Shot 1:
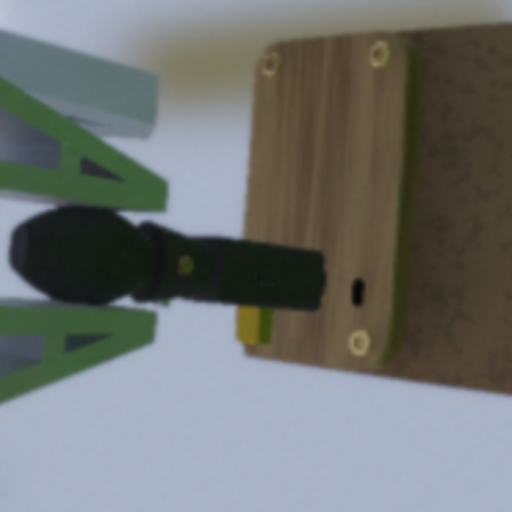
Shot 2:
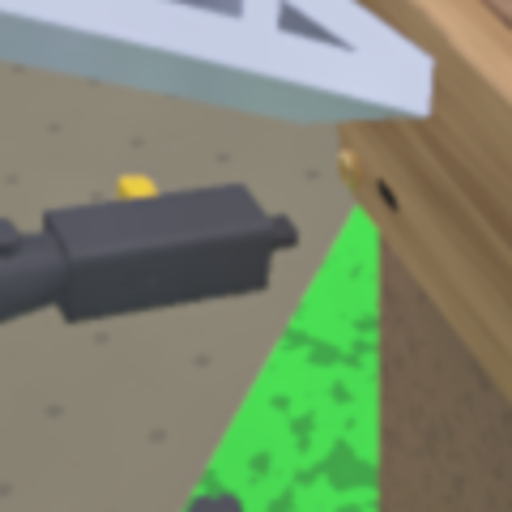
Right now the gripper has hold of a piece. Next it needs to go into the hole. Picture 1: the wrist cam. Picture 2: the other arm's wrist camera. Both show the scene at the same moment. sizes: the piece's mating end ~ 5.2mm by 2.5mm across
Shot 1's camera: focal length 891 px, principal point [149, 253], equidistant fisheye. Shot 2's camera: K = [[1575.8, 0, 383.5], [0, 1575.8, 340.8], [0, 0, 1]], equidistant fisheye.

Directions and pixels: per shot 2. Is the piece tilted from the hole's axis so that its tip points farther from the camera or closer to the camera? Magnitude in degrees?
farther, 7°

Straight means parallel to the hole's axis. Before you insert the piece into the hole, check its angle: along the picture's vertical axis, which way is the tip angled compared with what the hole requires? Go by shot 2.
Down

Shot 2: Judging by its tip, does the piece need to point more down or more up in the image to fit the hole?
up

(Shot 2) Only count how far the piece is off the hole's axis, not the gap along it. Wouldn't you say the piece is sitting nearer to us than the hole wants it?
Yes

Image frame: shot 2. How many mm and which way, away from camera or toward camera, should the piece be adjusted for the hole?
1.2 mm away from the camera.
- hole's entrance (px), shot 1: [357, 292]
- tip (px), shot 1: [321, 282]
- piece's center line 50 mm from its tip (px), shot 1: [82, 255]
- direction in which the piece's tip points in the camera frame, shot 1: [0.80, 0.10, 0.60]
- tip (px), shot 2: [290, 230]
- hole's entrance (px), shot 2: [387, 195]
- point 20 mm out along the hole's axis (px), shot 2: [229, 240]
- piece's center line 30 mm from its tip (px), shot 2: [39, 269]
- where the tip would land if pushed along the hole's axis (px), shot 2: [393, 201]
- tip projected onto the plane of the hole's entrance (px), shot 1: [357, 285]
